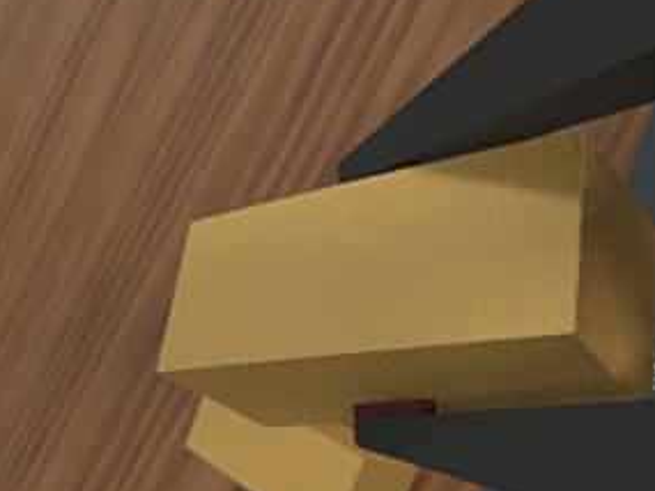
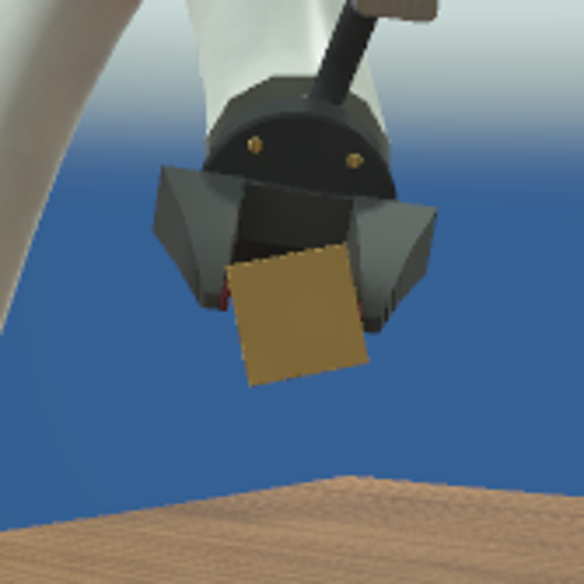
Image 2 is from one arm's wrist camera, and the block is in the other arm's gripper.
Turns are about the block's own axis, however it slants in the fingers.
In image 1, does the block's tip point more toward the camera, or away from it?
away

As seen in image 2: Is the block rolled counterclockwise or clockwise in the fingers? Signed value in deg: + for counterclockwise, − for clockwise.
+20

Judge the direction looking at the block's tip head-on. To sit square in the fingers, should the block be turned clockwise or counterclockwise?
clockwise
